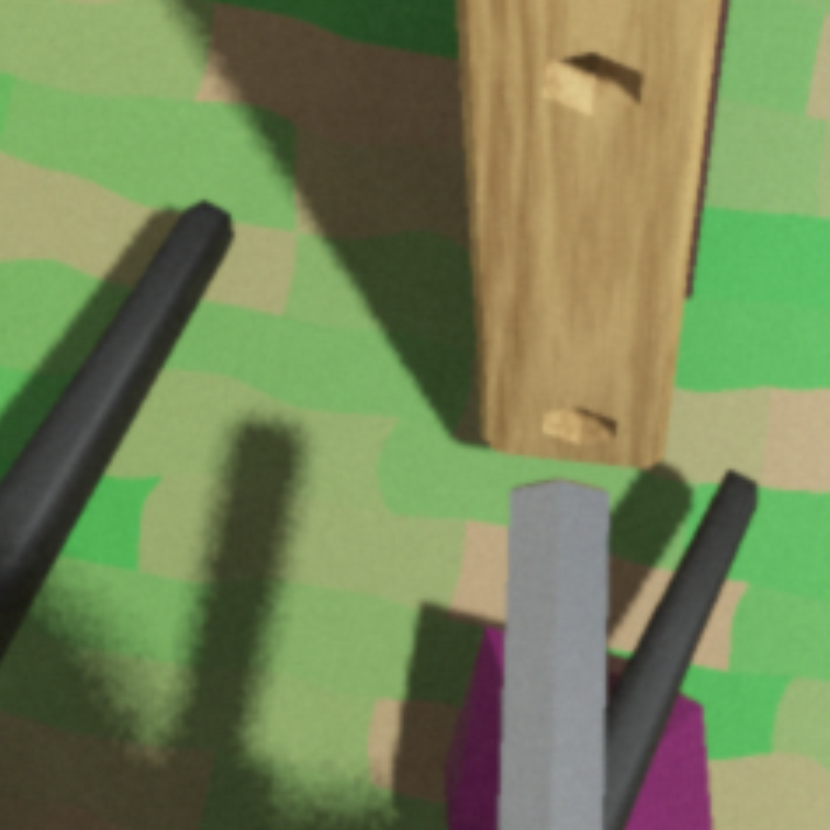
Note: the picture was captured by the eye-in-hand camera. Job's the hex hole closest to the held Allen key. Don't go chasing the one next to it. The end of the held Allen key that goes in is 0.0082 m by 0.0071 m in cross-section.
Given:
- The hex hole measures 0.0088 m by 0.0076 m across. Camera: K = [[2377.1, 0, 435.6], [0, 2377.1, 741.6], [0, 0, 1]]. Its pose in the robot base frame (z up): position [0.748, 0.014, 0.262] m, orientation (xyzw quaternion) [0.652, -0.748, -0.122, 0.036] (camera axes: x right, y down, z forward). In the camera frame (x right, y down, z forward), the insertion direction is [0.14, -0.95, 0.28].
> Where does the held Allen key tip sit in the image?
[559, 496]

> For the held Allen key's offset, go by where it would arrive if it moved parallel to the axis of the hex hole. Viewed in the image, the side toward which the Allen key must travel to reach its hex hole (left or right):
Left

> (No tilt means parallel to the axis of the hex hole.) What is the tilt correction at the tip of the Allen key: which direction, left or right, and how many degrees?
Right, 6°

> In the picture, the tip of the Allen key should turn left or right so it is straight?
right

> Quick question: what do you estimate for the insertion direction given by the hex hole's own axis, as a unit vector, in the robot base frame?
[0.84, -0.21, -0.50]

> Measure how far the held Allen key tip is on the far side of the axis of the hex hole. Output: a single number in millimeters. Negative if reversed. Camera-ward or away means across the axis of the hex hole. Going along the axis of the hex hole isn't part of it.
0.5

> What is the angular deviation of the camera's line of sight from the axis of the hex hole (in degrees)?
58°

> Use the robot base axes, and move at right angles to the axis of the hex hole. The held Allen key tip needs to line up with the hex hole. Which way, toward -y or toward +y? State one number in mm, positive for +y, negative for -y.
1.5

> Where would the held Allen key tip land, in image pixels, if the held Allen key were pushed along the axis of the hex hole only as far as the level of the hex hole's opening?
[613, 90]

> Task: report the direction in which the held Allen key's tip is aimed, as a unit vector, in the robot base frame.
[0.86, -0.11, -0.50]

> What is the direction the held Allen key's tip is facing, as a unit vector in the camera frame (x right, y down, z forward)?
[0.04, -0.96, 0.28]

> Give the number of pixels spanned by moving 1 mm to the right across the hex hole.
13.1

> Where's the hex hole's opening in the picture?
[591, 84]

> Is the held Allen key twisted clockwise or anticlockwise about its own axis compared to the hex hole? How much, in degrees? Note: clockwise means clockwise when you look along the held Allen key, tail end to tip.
0°

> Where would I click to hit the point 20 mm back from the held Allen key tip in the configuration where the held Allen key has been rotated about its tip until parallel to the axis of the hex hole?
[524, 759]

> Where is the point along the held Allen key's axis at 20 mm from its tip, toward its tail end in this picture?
[552, 761]
